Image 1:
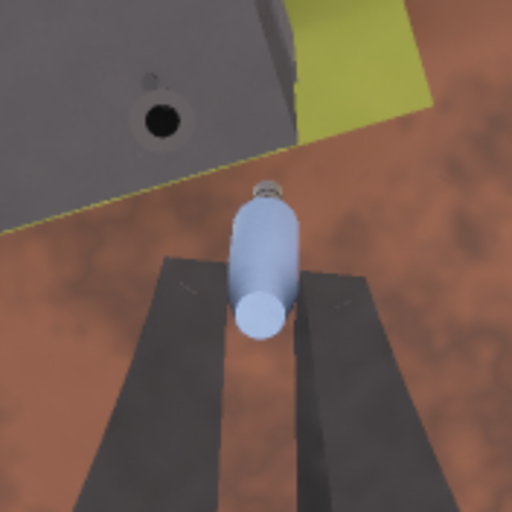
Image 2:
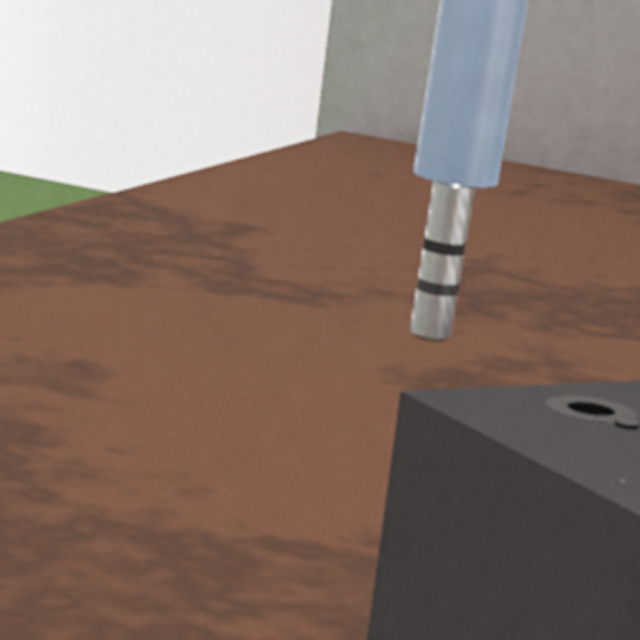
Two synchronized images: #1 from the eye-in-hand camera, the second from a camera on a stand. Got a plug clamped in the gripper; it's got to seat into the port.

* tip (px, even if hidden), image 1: (268, 193)
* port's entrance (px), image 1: (162, 120)
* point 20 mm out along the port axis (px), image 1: (151, 166)
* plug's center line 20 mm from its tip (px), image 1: (264, 245)
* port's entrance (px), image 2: (591, 409)
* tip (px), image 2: (429, 338)
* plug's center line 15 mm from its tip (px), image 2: (457, 165)
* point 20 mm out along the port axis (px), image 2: (628, 173)
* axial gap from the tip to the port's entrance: 3.4 mm
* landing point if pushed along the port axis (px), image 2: (424, 376)
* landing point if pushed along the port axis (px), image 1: (268, 185)

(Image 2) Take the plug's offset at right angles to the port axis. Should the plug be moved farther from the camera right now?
No

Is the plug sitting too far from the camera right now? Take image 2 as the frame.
Yes

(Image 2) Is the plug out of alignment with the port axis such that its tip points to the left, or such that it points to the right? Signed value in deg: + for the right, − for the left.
-1

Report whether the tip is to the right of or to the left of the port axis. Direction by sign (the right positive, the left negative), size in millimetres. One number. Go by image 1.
13.2

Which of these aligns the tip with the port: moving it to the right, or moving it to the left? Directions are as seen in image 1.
left
